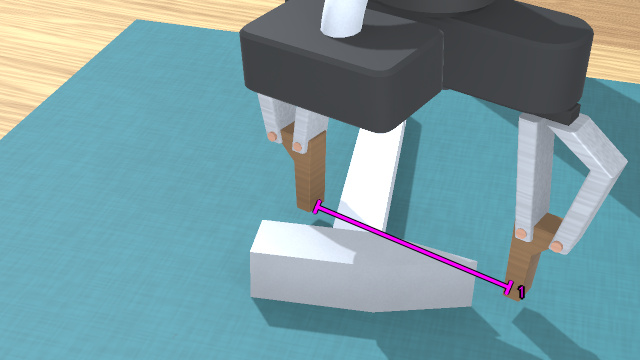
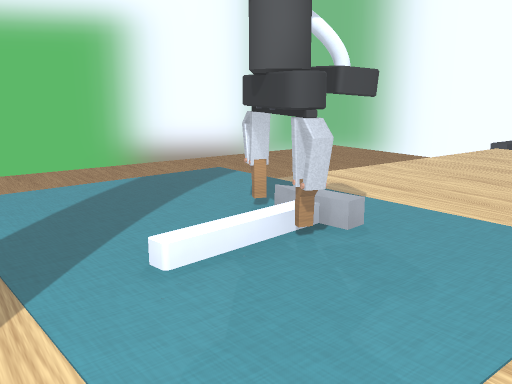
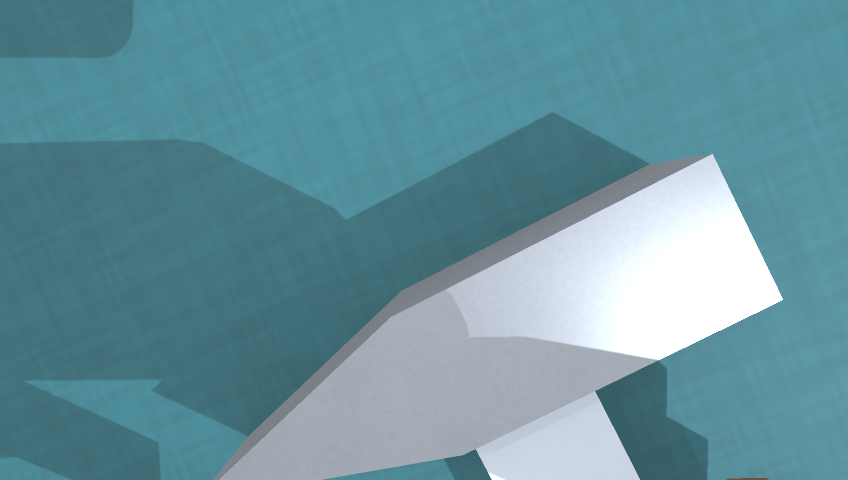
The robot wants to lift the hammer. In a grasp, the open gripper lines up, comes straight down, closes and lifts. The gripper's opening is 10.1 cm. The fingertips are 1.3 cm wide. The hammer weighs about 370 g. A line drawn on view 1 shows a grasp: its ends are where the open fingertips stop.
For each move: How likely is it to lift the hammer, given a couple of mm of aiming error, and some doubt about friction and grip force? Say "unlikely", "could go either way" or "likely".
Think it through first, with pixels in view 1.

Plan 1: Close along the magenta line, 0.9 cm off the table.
Open fingertips: [317, 206] and [508, 287]
Way in: clear.
The fingers overlap it by 0.9 cm from their tips.
Width at the pads: 2.2 cm
Once gripped, the pads press on it head-on.
Weight: about 370 g
Center of mass: [346, 256], 2.9 cm horizontally from the middle of where it's gripped
The pads can hold that.
Answer: likely
